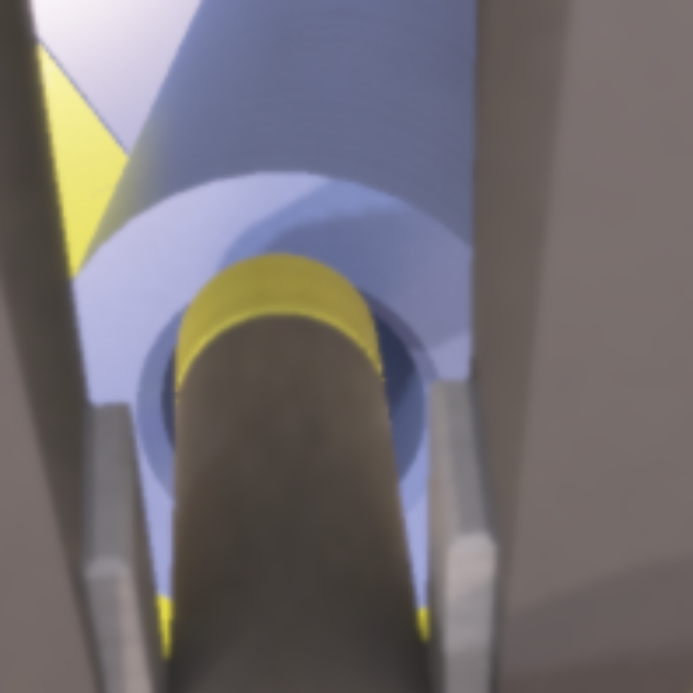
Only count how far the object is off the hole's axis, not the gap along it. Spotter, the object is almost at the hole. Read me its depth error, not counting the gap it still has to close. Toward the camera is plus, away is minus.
+7 mm

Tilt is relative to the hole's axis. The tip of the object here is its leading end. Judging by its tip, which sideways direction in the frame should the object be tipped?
Right

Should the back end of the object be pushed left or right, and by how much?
Left, 7°

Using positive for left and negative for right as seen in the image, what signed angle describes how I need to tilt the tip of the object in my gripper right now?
-7°

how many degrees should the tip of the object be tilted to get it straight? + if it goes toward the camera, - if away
+4°

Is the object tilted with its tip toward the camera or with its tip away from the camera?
It's tilted 4° with its tip away from the camera.

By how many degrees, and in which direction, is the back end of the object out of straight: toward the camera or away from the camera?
4°, toward the camera

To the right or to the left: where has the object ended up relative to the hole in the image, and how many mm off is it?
To the left, 2 mm

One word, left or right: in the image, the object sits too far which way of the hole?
left

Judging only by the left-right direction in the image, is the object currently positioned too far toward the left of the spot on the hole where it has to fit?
Yes
